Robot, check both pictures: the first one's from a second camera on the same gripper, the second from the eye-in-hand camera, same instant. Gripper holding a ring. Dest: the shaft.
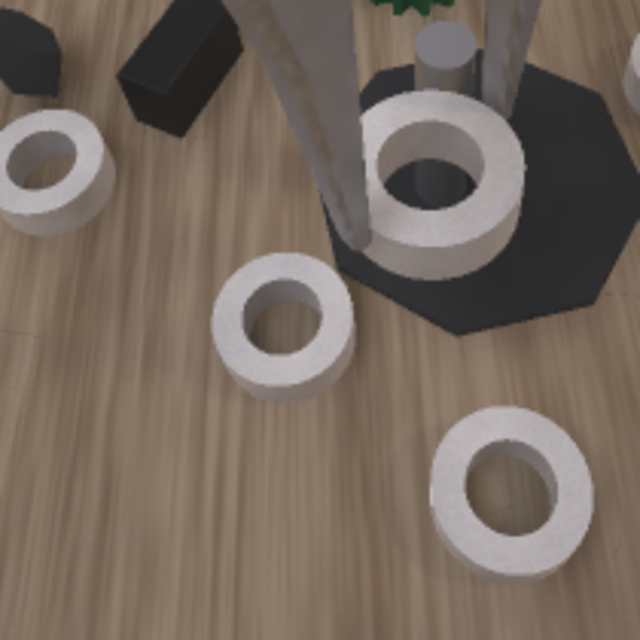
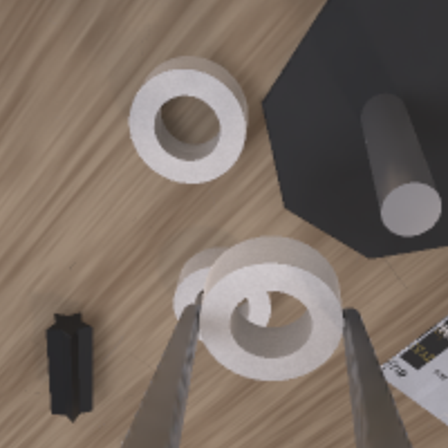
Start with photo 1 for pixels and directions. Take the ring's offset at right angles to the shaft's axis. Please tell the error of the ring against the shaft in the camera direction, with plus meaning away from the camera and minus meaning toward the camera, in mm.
-41 mm
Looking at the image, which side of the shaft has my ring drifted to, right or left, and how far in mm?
Left, 2 mm
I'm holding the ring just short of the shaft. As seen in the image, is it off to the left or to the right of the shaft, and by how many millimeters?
To the left, 2 mm
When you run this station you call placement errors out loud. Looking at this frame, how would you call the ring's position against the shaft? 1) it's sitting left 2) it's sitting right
1
